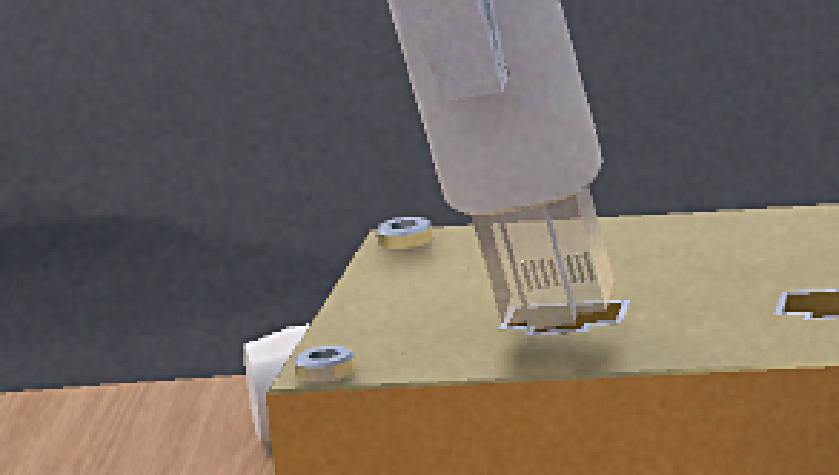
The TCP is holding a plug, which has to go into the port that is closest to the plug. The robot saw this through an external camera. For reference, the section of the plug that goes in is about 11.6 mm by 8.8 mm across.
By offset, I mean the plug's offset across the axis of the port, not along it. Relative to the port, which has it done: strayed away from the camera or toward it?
toward
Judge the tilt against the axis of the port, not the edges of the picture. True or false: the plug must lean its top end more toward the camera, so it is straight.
False
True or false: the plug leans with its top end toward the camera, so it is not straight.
True
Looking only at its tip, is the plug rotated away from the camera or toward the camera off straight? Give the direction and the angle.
Away from the camera, 10°
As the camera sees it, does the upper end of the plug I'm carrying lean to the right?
No
